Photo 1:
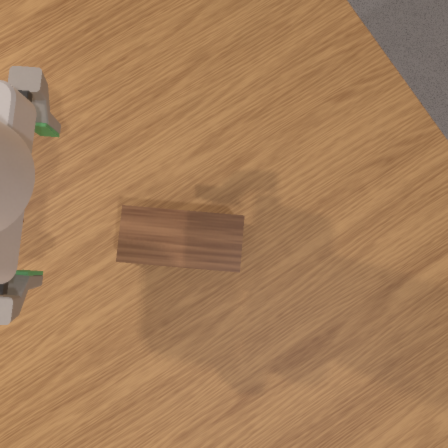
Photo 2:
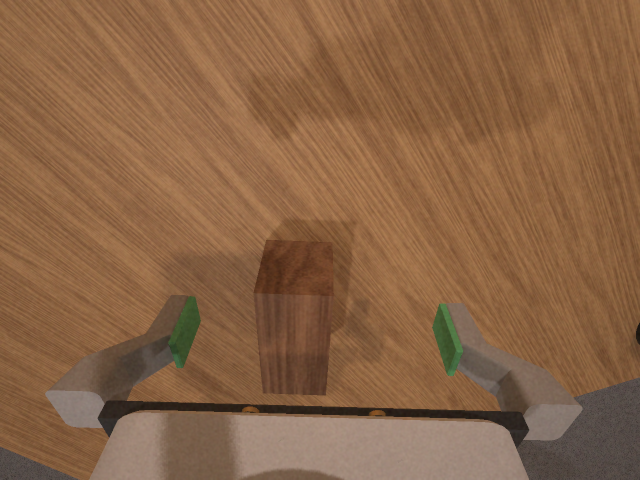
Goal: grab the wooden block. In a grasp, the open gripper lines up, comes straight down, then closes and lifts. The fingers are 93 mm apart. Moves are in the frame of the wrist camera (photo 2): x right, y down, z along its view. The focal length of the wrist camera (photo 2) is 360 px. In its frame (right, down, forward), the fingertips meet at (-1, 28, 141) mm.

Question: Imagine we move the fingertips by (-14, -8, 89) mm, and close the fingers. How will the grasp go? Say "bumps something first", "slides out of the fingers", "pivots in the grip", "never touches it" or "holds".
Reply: holds

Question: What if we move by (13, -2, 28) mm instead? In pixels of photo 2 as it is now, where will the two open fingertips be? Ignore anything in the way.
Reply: (245, 292) and (443, 297)

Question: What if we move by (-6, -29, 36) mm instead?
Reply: (211, 234) and (399, 240)

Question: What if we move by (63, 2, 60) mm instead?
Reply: (347, 291) and (513, 295)

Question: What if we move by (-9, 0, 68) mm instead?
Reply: (223, 286) and (383, 290)
